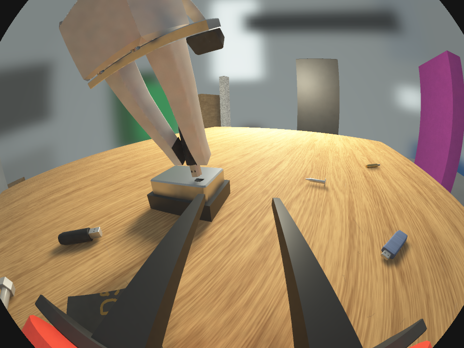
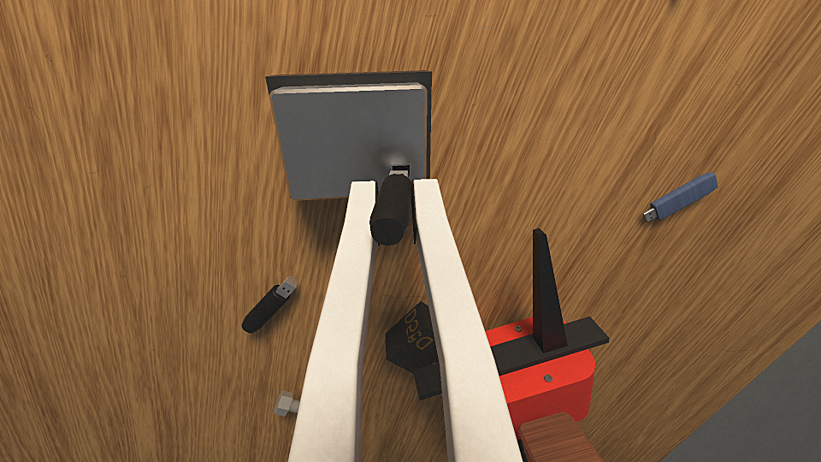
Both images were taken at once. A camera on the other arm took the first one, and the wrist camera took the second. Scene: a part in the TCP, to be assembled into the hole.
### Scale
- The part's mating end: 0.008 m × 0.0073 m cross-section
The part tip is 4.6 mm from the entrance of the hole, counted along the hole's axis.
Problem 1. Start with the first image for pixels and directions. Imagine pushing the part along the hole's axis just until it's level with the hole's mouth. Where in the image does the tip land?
[197, 180]

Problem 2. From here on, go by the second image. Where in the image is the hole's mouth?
[401, 173]

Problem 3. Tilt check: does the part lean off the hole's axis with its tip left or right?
right

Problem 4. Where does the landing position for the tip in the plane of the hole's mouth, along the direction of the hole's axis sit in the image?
[398, 174]

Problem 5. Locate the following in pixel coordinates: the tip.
[399, 178]

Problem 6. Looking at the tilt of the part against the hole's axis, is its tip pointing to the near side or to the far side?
far side

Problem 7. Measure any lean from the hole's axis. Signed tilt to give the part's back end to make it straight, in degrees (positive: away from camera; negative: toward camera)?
+2°

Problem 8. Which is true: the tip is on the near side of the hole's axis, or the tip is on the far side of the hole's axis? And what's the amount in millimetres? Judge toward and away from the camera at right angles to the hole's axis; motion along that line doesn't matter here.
far side, 1 mm

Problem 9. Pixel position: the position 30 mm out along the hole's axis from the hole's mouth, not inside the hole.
[407, 197]

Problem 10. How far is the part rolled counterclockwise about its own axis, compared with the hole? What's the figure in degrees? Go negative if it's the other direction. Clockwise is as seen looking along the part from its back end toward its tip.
0

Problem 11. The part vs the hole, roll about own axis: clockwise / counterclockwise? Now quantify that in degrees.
0 degrees

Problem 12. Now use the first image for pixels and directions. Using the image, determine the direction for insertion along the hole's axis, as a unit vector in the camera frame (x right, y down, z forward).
[0.03, 0.94, 0.34]

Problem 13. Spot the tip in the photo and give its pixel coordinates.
[196, 175]

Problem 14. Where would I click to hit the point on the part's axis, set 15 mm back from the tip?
[192, 160]

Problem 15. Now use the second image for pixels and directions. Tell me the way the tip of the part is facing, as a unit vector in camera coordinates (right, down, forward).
[0.07, -0.46, 0.88]

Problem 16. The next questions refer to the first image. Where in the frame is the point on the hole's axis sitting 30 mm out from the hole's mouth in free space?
[195, 148]

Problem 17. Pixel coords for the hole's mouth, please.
[198, 180]

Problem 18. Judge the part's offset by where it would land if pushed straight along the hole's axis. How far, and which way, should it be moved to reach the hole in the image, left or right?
1 mm right
